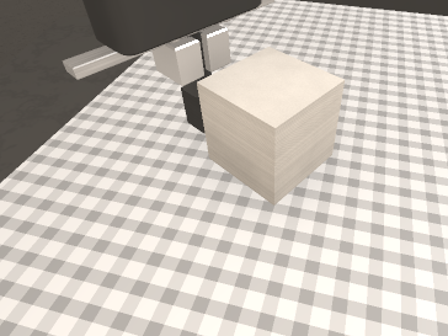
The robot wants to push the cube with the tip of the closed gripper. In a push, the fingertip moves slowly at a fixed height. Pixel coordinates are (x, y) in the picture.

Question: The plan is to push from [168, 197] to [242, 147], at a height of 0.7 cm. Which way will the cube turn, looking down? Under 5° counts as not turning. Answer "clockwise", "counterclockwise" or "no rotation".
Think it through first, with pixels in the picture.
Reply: In the picture, it goes mostly right.
The center of mass is at [271, 122]. Projected to the push's height, it's at [271, 148].
The push's line passes above the center of mass.
Pushing right, above the center of mass, turns it clockwise.
Answer: clockwise
